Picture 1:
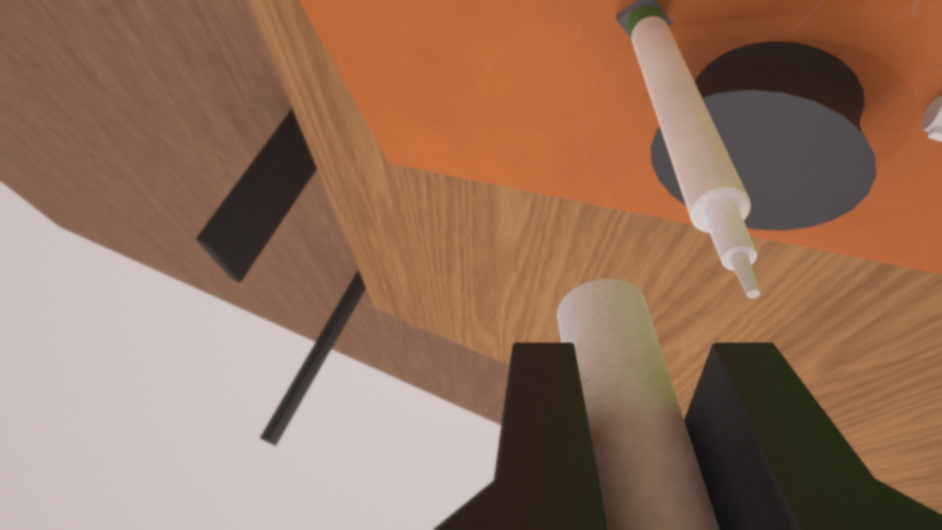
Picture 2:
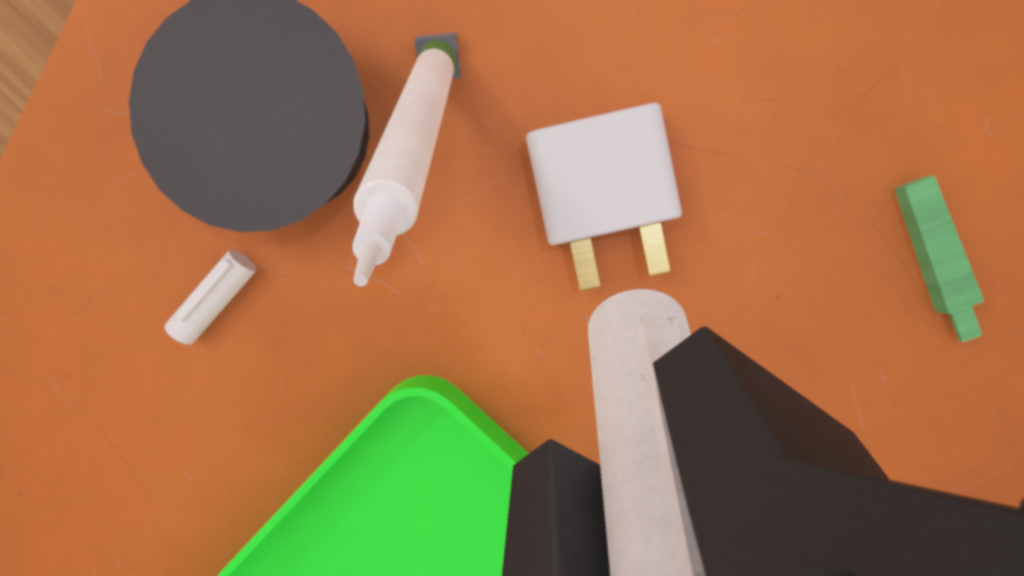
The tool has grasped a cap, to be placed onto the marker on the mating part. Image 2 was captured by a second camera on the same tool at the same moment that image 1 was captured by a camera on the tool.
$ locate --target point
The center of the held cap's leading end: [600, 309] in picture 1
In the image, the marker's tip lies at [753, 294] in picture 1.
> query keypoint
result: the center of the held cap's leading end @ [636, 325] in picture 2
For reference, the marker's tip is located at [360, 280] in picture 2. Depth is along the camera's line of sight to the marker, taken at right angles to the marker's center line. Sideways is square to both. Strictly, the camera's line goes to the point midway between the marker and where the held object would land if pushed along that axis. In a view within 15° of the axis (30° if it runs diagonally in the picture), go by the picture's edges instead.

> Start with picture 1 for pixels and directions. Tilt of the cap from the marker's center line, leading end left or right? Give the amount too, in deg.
left, 4 degrees
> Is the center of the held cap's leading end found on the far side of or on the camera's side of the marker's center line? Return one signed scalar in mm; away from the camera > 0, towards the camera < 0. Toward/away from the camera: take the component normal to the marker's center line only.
-32
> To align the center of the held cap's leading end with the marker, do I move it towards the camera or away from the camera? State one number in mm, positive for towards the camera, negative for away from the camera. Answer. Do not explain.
-32
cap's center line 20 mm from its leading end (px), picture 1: [637, 463]
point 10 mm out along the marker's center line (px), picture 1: [771, 338]
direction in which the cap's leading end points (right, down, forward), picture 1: [0.00, -0.66, 0.75]
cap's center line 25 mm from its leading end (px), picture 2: [675, 540]
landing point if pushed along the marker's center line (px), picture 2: [605, 214]
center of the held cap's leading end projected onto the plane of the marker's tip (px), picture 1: [585, 185]
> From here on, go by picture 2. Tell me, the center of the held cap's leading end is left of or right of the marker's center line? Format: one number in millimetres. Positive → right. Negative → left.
35
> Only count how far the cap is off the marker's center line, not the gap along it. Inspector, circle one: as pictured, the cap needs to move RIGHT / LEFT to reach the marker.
Left
